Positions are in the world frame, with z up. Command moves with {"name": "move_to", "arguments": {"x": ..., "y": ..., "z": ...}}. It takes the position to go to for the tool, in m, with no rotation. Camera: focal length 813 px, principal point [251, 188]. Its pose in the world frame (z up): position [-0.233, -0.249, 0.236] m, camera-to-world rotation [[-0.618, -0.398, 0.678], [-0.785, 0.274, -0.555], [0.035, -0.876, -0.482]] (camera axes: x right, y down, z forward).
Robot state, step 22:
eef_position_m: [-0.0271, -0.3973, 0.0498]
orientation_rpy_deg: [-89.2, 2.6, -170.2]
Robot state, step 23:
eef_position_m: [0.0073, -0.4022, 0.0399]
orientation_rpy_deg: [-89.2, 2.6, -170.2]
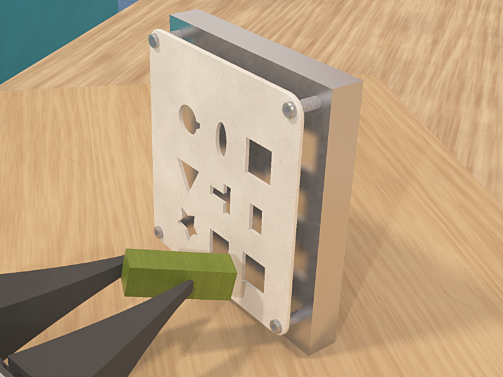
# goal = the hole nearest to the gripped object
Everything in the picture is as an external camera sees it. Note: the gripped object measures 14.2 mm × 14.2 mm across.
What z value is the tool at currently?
0.0399
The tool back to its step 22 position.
{"name": "move_to", "arguments": {"x": -0.0271, "y": -0.3973, "z": 0.0498}}
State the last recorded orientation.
[-89.2, 2.6, -170.2]
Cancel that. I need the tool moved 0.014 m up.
{"name": "move_to", "arguments": {"x": 0.0073, "y": -0.4022, "z": 0.0539}}
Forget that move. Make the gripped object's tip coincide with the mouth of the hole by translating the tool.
{"name": "move_to", "arguments": {"x": 0.0040, "y": -0.4122, "z": 0.0393}}
